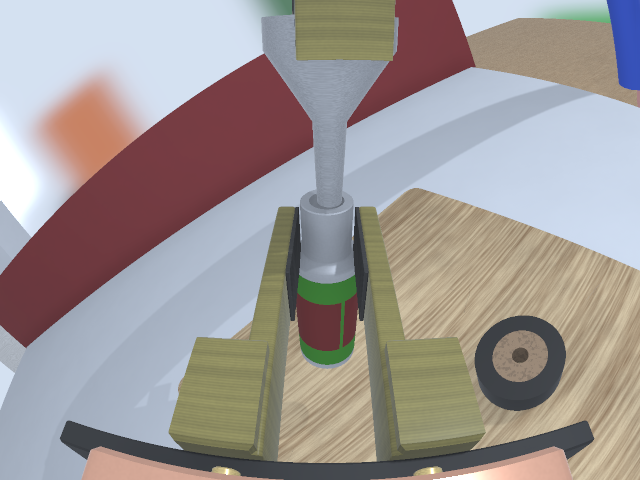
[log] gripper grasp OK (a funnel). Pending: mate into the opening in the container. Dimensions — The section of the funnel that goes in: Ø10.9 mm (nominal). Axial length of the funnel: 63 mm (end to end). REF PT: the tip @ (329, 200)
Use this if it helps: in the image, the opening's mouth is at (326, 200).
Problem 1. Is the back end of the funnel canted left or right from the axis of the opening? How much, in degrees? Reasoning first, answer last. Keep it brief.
Tip at (329, 200)
30 mm back along its center line: (329, 119)
If it were straight, that would be at (329, 118)
The difference has a component of 0.2 px right
At about 3.2 px/mm, that's 0.2 / 3.2 = 0.1 mm
Its back end leans asin(0.1 / 30) = 0° that way
Final answer: 0°
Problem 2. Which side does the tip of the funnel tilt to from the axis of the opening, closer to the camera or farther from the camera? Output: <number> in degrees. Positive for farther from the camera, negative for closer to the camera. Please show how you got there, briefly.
If it were straight, the funnel would be seen about 60° from end-on
It's seen about 59° from end-on
Its back end leans 60 - 59 = 1° closer to the camera, so its tip points farther from the camera
Final answer: +1
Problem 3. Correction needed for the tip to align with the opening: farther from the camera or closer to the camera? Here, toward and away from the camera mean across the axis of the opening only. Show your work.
Tip at (329, 200), opening at (326, 200)
Gap along the axis ≈ 1.1 mm
Pushed straight in, it lands at (329, 203)
Its miss has a component of 3.5 px closer to the camera
Scale that way ≈ 1.38 px/mm
Offset = 3.5 / 1.38 = 2.5 mm
Final answer: Farther
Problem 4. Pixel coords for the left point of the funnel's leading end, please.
(317, 200)
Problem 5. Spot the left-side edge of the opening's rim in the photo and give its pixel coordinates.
(308, 200)
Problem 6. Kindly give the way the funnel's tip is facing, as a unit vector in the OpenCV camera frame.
[0.00, 0.79, 0.61]
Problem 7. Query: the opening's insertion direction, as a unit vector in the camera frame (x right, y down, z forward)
[0.00, 0.81, 0.59]
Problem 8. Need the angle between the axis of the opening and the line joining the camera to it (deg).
60°
